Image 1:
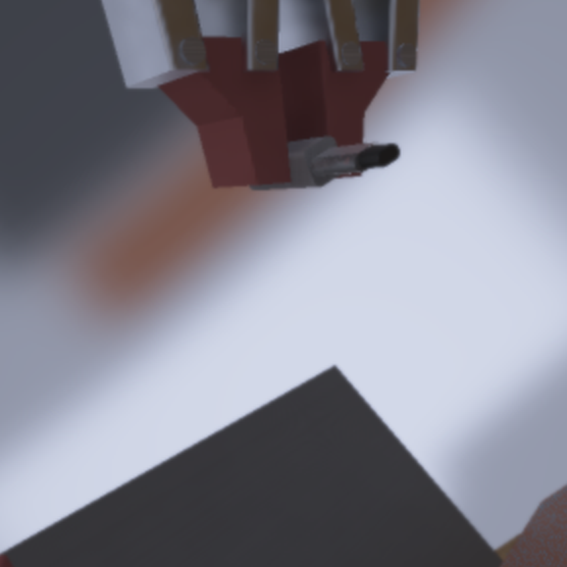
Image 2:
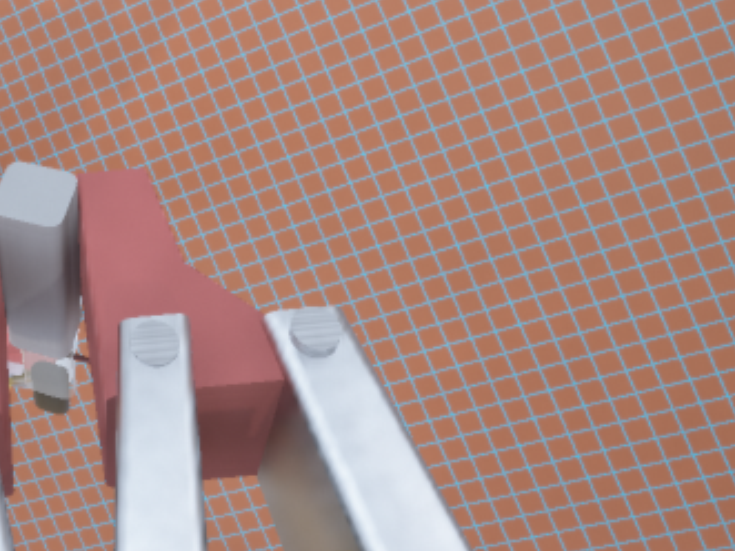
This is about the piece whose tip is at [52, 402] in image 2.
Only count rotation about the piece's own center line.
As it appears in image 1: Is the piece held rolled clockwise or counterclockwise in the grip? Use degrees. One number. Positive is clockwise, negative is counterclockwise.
-23
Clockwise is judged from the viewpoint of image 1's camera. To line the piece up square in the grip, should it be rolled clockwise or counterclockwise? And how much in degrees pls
clockwise, 23°
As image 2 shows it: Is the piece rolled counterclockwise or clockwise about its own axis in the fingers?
clockwise
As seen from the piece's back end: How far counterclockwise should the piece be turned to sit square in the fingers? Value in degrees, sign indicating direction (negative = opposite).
23
